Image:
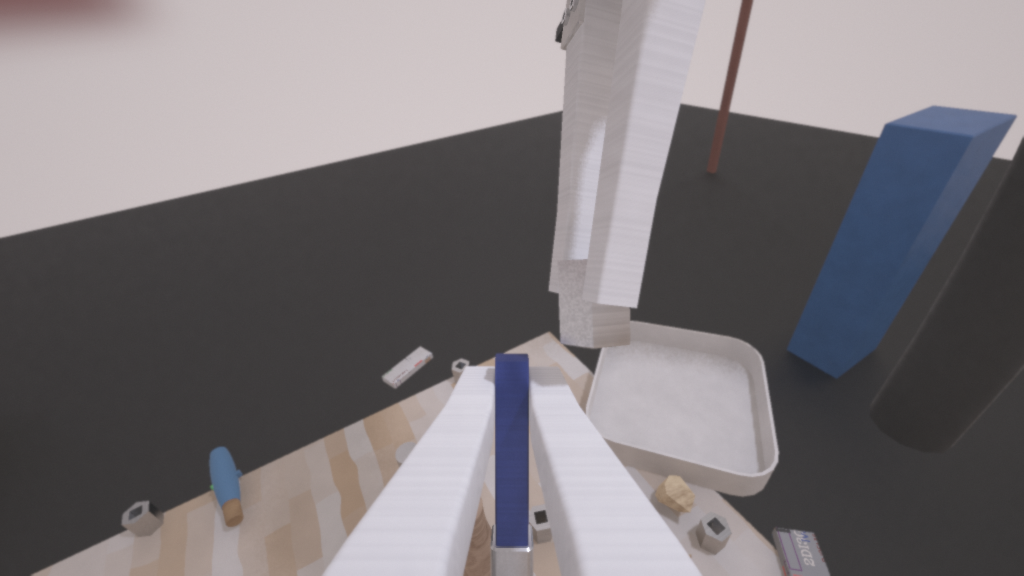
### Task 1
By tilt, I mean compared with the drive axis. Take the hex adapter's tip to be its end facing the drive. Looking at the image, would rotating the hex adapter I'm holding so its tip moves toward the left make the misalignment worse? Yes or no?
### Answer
No

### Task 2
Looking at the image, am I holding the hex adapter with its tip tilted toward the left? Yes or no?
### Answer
No

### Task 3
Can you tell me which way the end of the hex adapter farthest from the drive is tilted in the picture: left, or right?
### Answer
Left

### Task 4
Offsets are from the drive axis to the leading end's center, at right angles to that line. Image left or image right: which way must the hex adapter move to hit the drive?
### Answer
Image left

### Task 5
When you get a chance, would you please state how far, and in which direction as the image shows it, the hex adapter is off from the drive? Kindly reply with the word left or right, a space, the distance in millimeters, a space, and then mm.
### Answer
right 24.1 mm

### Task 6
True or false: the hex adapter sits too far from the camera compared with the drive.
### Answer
True
